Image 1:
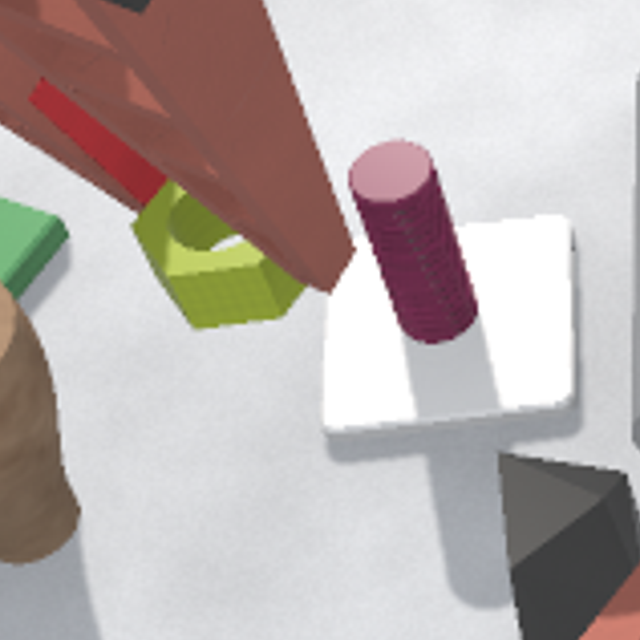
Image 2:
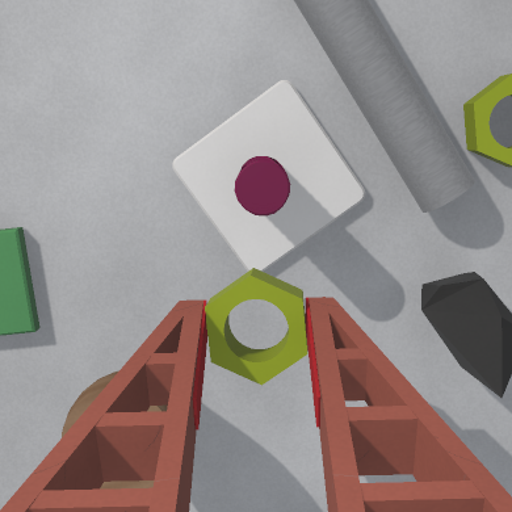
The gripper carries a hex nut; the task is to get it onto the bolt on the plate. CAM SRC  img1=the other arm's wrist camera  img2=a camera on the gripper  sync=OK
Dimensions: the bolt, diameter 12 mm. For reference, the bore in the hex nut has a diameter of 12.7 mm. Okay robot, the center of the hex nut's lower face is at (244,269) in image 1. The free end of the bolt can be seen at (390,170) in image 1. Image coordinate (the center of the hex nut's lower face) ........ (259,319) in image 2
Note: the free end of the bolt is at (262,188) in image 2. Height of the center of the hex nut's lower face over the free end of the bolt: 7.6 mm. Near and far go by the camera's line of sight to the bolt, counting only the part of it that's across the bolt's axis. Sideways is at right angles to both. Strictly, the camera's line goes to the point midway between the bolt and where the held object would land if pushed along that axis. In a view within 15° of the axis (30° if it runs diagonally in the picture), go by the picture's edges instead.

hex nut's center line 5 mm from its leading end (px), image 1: (232,242)
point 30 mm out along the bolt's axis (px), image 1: (334,7)
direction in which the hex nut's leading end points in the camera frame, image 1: [0.10, 0.62, 0.78]
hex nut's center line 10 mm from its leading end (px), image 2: (256,330)
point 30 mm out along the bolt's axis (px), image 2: (263,200)
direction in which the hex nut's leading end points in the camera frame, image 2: [0.05, -0.19, 0.98]
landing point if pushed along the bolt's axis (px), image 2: (259,311)
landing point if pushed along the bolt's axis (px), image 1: (260,307)
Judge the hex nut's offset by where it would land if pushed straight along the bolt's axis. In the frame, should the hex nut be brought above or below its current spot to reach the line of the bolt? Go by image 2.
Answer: Above
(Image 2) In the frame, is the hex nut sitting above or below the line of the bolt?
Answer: Below
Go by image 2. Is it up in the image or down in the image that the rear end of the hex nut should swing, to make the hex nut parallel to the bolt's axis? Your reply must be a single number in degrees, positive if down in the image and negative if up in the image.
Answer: 1
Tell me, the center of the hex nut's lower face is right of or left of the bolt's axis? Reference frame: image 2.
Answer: left
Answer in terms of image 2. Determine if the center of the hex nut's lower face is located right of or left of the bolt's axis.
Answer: left
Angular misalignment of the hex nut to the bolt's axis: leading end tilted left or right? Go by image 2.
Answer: right
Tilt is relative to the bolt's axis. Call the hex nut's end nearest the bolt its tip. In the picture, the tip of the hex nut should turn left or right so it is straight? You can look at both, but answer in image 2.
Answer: left
